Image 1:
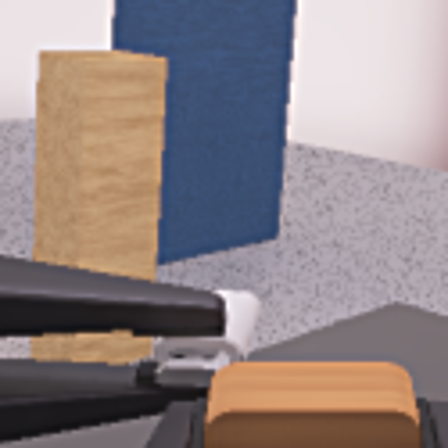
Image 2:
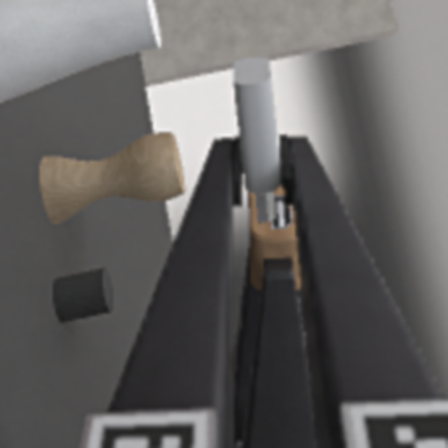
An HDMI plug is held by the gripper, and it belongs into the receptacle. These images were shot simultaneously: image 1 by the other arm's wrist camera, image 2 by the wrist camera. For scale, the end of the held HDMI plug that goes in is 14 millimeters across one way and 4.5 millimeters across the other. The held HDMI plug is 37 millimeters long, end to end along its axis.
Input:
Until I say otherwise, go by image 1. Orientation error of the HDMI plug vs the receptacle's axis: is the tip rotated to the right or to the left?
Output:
left
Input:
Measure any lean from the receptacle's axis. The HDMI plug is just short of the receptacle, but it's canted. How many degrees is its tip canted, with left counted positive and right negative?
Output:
+7°
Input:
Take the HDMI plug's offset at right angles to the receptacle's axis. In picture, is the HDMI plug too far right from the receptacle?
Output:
No
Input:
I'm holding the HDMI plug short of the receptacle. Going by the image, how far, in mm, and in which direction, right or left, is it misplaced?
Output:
16.5 mm, left
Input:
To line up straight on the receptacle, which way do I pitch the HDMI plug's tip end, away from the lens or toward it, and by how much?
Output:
Away from the lens, 3°
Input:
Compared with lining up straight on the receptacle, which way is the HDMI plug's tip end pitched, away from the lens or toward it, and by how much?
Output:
Toward the lens, 3°
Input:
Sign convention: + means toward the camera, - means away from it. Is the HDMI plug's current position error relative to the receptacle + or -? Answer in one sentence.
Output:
The error is -.
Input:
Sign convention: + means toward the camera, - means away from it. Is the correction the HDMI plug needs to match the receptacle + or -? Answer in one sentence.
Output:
The correction is +.
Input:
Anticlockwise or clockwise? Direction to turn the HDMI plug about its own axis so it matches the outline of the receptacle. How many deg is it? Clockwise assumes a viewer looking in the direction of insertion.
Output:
0 degrees
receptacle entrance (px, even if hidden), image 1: (272, 391)
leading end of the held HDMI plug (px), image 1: (189, 376)
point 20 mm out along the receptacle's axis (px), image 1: (274, 342)
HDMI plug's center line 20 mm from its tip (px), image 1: (208, 337)
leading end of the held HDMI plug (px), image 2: (266, 208)
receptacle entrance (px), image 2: (281, 211)
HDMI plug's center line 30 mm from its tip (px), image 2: (254, 97)
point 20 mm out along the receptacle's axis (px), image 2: (280, 149)
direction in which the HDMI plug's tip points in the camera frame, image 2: [0.09, 0.95, 0.29]
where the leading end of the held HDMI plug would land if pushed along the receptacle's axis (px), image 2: (267, 252)
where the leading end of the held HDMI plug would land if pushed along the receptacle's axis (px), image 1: (183, 412)
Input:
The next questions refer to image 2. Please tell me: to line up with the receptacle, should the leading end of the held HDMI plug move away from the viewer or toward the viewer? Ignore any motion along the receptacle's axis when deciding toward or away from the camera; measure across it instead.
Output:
away
